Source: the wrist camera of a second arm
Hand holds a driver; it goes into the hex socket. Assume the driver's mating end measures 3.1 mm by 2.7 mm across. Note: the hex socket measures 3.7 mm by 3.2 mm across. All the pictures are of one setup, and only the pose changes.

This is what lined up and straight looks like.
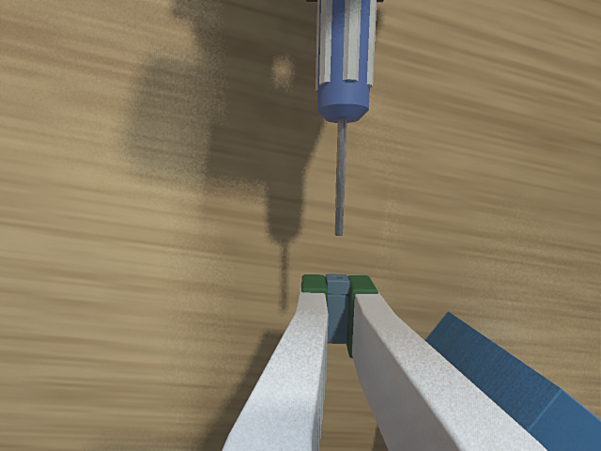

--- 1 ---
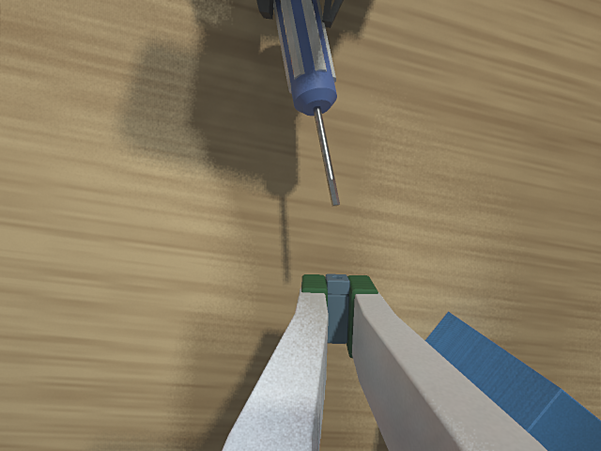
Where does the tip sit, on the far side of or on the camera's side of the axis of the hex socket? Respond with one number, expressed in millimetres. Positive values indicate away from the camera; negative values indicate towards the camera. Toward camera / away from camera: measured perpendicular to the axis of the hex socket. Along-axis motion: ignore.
+6
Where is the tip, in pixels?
[336, 205]
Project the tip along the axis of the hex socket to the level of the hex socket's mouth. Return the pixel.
[334, 272]
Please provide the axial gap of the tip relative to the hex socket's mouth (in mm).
26 mm

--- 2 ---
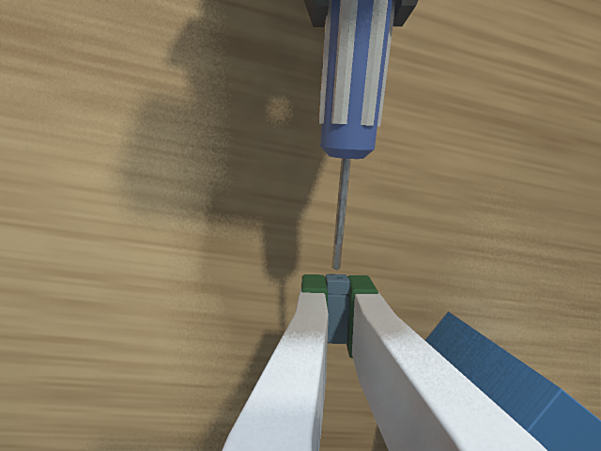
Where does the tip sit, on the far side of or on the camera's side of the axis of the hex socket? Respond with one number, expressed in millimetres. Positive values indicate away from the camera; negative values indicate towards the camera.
+1
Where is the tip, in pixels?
[335, 268]
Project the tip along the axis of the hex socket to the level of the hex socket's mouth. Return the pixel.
[335, 276]
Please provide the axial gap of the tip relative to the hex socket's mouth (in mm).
3 mm

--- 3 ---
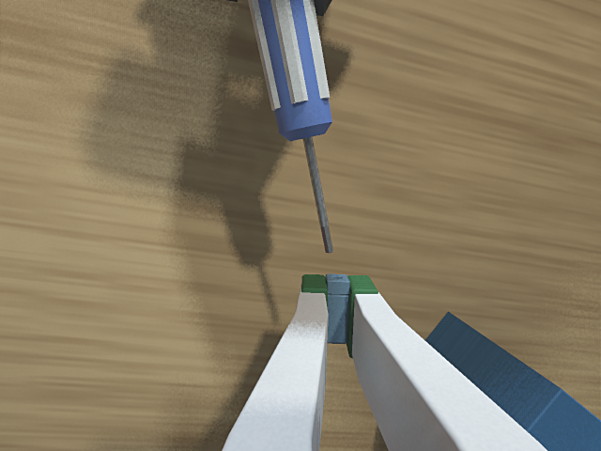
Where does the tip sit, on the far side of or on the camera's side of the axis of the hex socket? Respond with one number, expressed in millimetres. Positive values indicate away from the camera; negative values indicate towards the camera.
-1
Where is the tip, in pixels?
[329, 251]
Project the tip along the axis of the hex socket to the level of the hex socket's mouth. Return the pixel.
[328, 278]
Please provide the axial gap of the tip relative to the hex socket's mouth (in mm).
10 mm

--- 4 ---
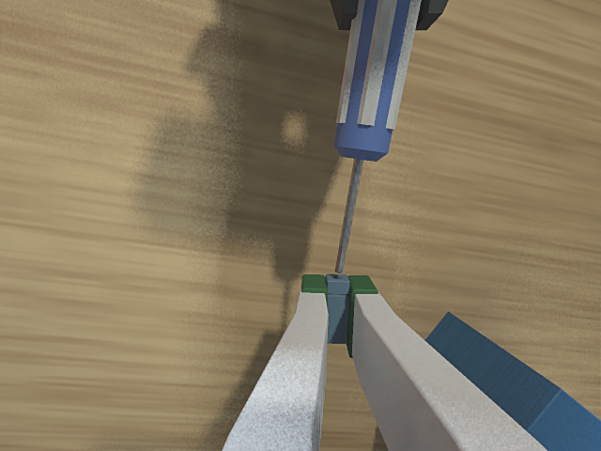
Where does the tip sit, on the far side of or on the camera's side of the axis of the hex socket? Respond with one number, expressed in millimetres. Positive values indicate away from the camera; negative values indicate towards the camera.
-1
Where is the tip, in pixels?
[338, 272]
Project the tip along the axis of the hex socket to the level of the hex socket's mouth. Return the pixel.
[338, 278]
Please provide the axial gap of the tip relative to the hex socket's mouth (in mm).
2 mm

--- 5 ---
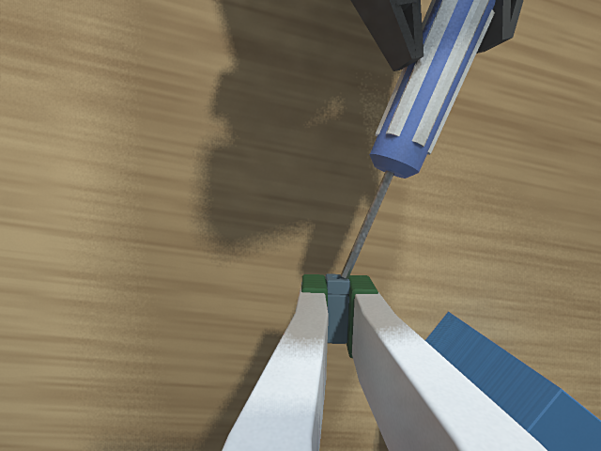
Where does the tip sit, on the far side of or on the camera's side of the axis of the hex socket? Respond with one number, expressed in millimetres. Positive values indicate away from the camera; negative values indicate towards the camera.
-1
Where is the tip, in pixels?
[344, 277]
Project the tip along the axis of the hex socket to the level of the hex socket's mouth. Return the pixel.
[344, 278]
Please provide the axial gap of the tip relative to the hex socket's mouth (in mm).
1 mm

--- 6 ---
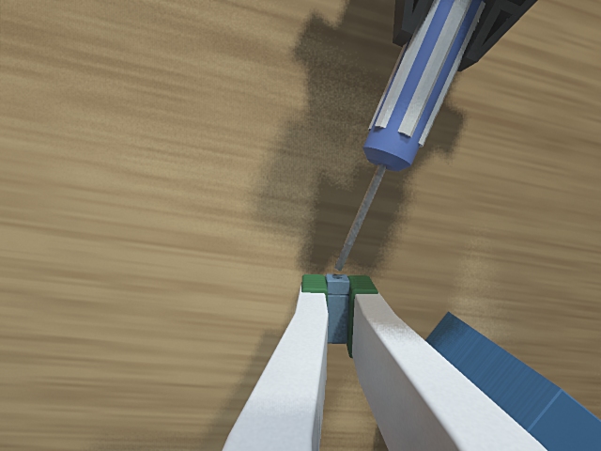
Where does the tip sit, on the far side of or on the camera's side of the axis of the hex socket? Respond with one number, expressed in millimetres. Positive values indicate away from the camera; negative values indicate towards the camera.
0
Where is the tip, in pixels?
[337, 269]
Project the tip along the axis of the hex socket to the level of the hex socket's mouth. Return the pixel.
[337, 277]
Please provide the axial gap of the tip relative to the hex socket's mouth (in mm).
3 mm

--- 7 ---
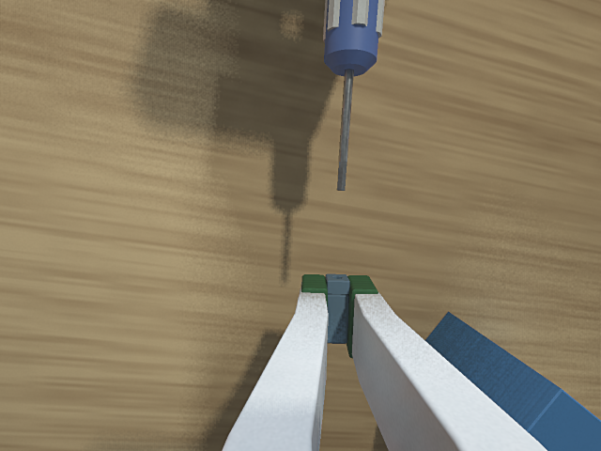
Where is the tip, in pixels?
[340, 190]
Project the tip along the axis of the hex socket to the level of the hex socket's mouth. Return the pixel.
[337, 277]
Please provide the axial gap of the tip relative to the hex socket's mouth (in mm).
31 mm
